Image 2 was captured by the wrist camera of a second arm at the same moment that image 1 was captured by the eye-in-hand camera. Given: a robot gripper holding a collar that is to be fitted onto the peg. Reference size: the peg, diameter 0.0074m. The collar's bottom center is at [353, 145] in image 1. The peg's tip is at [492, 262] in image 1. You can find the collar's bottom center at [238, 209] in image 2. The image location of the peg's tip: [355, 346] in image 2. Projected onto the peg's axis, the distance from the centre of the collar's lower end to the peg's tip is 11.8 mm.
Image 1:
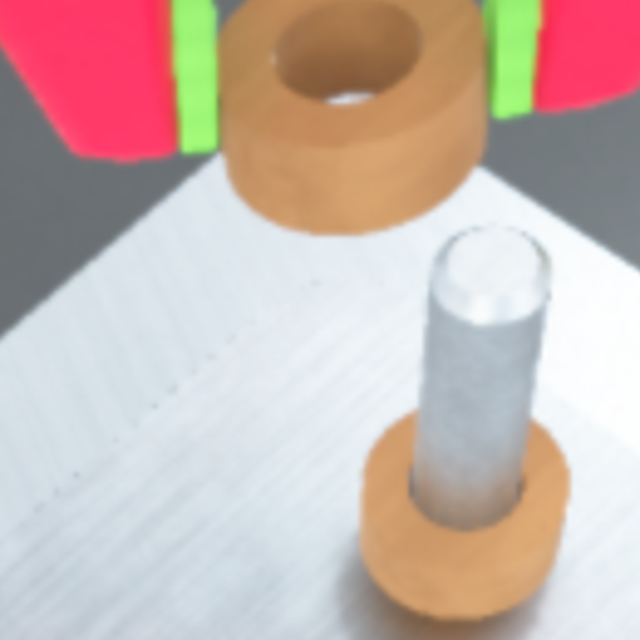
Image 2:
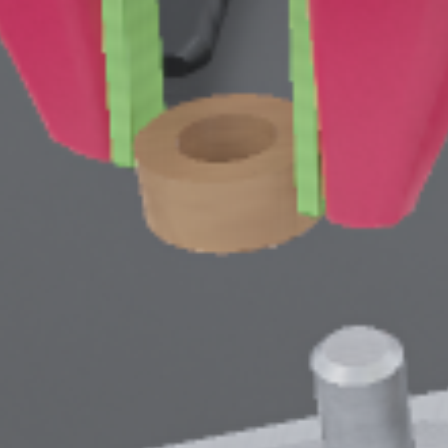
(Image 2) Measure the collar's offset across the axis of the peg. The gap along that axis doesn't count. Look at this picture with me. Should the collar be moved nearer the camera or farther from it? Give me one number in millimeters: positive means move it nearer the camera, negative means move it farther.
+4.3 mm
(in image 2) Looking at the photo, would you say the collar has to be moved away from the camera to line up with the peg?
No
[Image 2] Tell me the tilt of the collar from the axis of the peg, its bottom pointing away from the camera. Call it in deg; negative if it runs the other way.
-7
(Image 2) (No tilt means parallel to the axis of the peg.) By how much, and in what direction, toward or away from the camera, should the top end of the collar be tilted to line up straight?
7° toward the camera
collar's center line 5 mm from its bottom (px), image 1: [348, 71]
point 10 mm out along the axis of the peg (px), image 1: [507, 140]
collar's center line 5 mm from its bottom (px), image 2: [229, 153]
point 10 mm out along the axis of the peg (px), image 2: [342, 247]
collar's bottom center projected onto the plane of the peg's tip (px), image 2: [257, 326]
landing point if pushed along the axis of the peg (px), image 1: [348, 288]
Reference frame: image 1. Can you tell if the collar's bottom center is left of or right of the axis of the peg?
left
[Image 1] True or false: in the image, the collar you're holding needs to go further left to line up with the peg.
False
